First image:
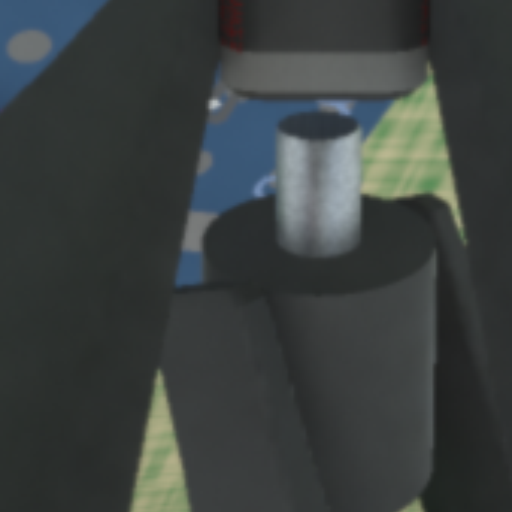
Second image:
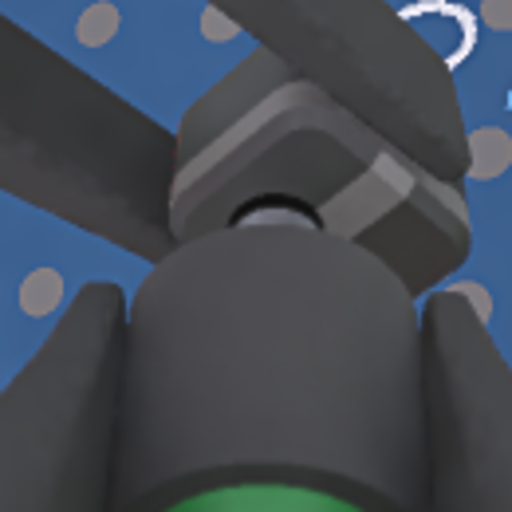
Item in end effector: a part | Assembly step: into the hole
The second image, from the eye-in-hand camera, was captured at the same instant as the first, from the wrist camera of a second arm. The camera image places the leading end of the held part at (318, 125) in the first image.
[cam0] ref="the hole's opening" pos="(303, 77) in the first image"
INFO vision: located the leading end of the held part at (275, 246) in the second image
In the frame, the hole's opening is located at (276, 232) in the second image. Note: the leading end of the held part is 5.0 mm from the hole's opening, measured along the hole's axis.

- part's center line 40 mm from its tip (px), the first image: (319, 454)
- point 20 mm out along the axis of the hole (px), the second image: (271, 373)
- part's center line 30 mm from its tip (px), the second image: (269, 480)
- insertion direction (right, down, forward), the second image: [0.02, -0.68, 0.73]
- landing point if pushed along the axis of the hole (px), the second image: (276, 213)
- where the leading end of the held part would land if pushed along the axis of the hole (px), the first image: (318, 81)
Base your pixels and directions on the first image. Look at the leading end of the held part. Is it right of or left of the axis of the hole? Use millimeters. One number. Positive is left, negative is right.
-1.7
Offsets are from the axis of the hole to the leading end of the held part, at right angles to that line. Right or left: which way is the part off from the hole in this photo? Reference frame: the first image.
It's off to the right.
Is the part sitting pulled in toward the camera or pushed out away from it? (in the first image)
Pulled in toward the camera, 1.6 mm.
